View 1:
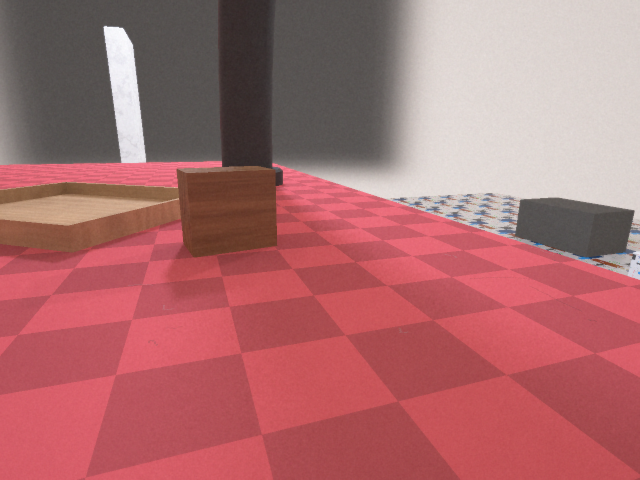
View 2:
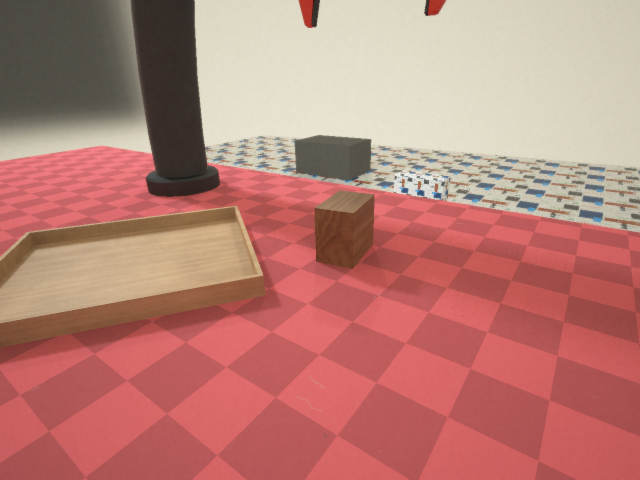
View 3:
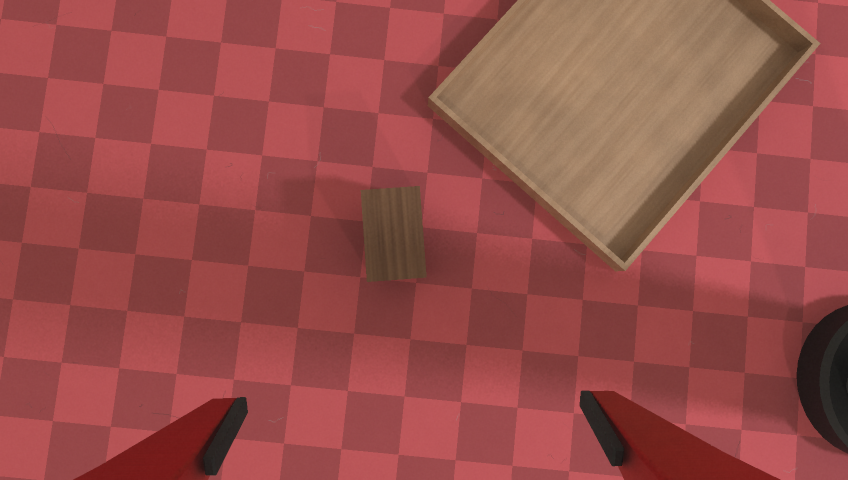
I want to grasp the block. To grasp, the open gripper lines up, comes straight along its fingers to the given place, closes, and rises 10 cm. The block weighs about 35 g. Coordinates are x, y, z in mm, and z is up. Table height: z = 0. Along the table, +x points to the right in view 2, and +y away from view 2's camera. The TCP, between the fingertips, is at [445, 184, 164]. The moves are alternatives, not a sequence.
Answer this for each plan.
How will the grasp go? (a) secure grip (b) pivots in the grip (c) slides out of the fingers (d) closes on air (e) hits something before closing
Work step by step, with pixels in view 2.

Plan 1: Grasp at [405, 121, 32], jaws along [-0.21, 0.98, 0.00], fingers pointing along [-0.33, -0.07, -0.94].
Open fingertips: [306, 202] and [330, 244]
Their height above the table: 32 mm
Way in: clear.
The fingers overlap it by 12 mm from their tips.
They meet a corner or a slope.
That's too steep for friction to hold.
Answer: c

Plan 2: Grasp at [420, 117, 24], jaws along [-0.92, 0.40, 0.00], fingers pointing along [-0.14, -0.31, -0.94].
Open fingertips: [286, 225] and [398, 241]
Their height above the table: 24 mm
Way in: clear.
The fingers overlap it by 21 mm from their tips.
Width at the pads: 29 mm
Once gripped, the pads press on it head-on.
Weight: about 35 g
Center of mass: [345, 227]
The pads can hold that.
Answer: a
